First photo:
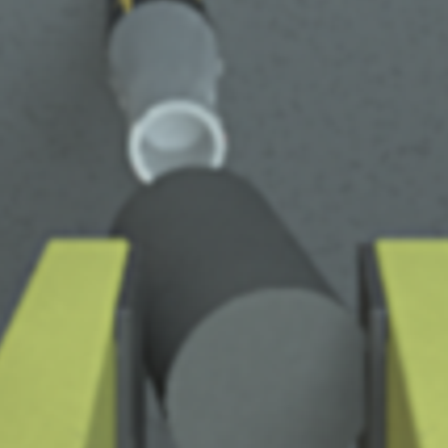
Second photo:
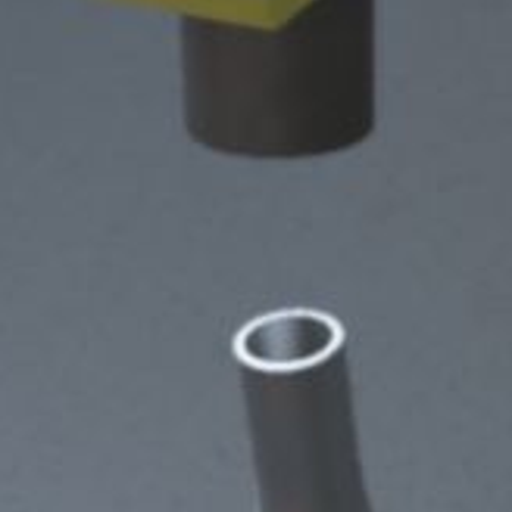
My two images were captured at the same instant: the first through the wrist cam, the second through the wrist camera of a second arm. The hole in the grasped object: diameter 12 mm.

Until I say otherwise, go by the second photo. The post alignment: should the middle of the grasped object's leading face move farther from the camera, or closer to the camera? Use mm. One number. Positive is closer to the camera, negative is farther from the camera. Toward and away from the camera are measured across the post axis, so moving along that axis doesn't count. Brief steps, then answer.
The second photo: leading end at [280, 126], post at [288, 338]
The first photo: leading end at [192, 248], post at [177, 148]
Let g be the gap along the axis, d the offset away from the second photo's camera, and s the offset to the right in the second photo
s ≈ 2.0 mm
In the second photo it looks 18.8 mm out along the axis: 0.85 g + 0.53 d = 18.8
In the first photo it looks -0.2 mm across the axis (right is positive): 0.87 d + 0.5 s = -0.2
Solving: g = 23.0 mm, d = -1.4 mm
So: -1.4

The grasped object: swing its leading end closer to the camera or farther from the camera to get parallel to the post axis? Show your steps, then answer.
Leading end at [280, 126]
10 mm back along its center line: [277, 18]
If it were straight, that would be at [266, 23]
The difference has a component of 5.2 px farther from the camera
At about 4.69 px/mm, that's 5.2 / 4.69 = 1.1 mm
Its rear end leans asin(1.1 / 10) = 6° that way, so its leading end points closer to the camera
So: Farther

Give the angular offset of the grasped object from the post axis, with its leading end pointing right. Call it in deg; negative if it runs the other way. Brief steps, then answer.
Leading end at [280, 126]
10 mm back along its center line: [277, 18]
If it were straight, that would be at [266, 23]
The difference has a component of 11.8 px right
At about 11.81 px/mm, that's 11.8 / 11.81 = 1.0 mm
Its rear end leans asin(1.0 / 10) = 6° that way, so its leading end points left
So: -6
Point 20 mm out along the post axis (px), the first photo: [188, 212]
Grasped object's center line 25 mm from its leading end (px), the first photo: [258, 366]
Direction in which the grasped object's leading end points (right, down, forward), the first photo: [-0.25, -0.17, 0.95]
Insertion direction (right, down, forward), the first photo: [-0.10, -0.16, 0.98]
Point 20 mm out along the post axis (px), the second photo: [261, 152]
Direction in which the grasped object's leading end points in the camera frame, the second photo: [-0.05, 0.91, 0.41]
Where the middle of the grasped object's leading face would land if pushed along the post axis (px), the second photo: [311, 343]
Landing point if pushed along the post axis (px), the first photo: [179, 169]

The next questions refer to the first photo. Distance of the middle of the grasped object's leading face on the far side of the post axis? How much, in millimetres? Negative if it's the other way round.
2.4

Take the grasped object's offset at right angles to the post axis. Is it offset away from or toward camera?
Away
